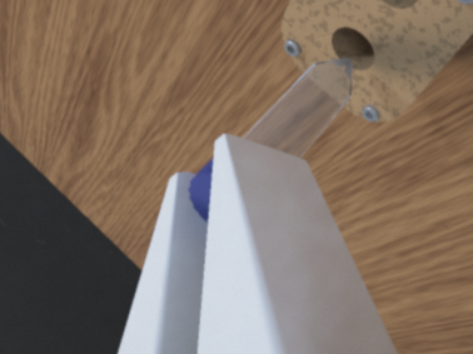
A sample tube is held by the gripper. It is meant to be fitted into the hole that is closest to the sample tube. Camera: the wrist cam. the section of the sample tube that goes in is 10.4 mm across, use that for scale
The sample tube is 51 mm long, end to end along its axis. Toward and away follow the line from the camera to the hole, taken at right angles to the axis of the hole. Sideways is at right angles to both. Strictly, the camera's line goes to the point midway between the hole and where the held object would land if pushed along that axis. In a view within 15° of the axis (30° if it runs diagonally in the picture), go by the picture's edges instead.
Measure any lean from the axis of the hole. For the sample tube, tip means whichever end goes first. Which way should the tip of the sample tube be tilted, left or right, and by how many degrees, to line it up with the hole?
Right, 1.5 degrees

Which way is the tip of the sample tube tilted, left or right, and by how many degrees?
Left, 1.5 degrees

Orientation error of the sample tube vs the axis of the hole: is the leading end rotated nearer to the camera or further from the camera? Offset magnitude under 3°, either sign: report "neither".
Further

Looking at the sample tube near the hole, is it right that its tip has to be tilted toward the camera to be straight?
Yes

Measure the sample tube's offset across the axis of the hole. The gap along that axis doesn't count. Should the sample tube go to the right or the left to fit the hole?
It should go to the left.

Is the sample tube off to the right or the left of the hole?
It's off to the right.

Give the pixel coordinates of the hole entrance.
(352, 49)

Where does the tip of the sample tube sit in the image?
(347, 63)

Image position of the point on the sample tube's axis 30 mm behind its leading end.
(280, 138)

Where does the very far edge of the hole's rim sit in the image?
(341, 61)

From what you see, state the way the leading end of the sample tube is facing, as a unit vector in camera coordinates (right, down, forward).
[0.49, -0.58, 0.65]

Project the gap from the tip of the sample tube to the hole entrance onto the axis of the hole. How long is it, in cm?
0.38 cm

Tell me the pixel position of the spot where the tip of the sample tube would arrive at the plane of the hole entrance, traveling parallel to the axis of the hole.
(356, 53)
